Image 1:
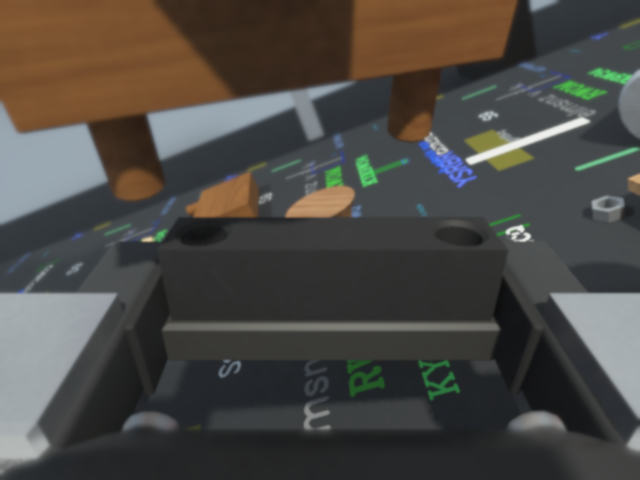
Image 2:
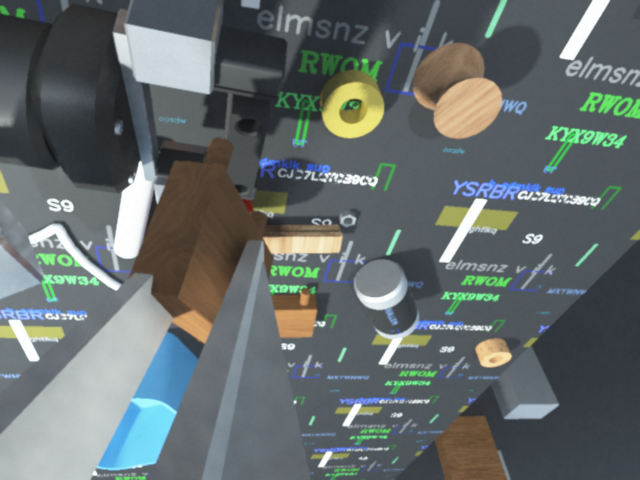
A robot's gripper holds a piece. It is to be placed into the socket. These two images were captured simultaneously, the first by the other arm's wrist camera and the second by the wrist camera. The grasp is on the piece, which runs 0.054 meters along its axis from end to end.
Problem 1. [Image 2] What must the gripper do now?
Swing the piece's back end 12° right, pivoting on its leading end. Twist it 22° clockwise, as seen from its back end. Shift the piece 7.6 mm farther from the camera. Then push it straight in.
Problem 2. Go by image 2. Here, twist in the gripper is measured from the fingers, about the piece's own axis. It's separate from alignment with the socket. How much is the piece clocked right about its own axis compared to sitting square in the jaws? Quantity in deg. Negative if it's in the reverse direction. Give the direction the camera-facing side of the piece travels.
-11
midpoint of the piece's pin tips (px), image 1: [286, 158]
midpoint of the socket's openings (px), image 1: [331, 232]
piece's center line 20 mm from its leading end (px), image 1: [278, 25]
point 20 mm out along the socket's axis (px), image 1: [333, 119]
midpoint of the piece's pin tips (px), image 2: [243, 183]
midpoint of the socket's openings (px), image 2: [243, 162]
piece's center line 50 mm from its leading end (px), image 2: [202, 315]
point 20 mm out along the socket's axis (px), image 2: [240, 208]
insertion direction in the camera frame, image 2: [-0.02, -0.92, 0.39]
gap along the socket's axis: 13.7 mm
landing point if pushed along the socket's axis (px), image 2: [244, 151]
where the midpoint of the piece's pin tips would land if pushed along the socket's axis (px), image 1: [289, 232]
